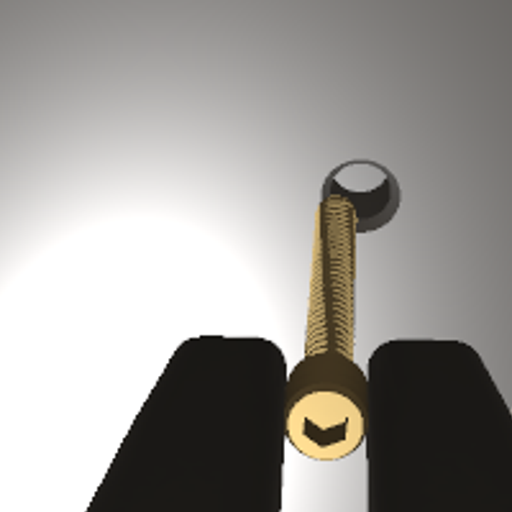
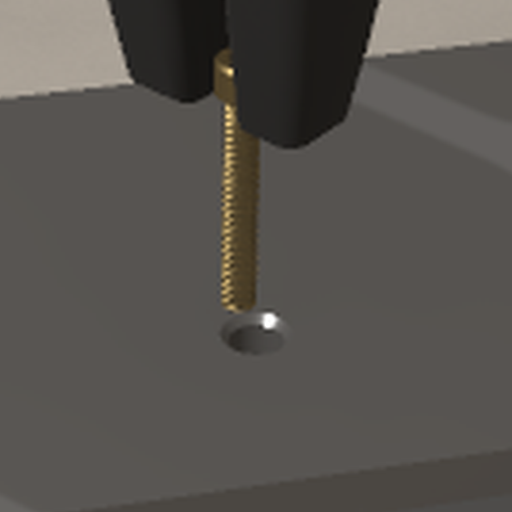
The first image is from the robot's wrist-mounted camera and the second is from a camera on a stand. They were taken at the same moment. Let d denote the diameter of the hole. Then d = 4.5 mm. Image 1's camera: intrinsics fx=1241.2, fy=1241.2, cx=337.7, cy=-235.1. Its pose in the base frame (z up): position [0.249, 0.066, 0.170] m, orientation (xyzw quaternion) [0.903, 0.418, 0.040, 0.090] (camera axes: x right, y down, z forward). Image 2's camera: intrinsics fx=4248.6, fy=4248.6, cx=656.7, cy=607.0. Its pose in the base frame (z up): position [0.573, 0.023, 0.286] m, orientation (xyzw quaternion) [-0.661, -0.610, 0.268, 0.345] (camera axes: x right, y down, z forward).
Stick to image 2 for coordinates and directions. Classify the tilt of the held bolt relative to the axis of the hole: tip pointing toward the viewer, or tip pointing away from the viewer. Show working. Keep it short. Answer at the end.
If it were straight, the held bolt would be seen about 56° from end-on
It's seen about 58° from end-on
Its rear end leans 58 - 56 = 2° away from the viewer, so its tip points toward the viewer
Final answer: Toward
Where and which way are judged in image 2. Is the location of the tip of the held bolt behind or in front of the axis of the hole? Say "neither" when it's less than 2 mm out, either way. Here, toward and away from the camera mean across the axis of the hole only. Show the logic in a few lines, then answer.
Image 2: tip at [238, 303], hole at [256, 333]
Image 1: tip at [336, 213], hole at [360, 196]
Let g be the gap along the axis, d the offset away from image 2's camera, and s the offset to the right in image 2
s ≈ -1.5 mm
In image 2 it looks 2.4 mm out along the axis: 0.82 g + 0.57 d = 2.4
In image 1 it looks 1.1 mm out along the axis: 0.51 g - 0.7 d - 0.51 s = 1.1
Solving: g = 2.2 mm, d = 1.1 mm
Final answer: neither
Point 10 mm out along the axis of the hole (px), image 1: [362, 277]
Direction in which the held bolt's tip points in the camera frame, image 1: [0.02, -0.15, 0.99]
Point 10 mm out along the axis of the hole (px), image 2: [257, 230]
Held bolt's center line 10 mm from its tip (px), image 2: [240, 197]
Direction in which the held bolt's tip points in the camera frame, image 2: [-0.07, 0.81, 0.58]
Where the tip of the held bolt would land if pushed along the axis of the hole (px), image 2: [238, 326]
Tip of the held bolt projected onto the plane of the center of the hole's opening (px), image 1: [336, 197]
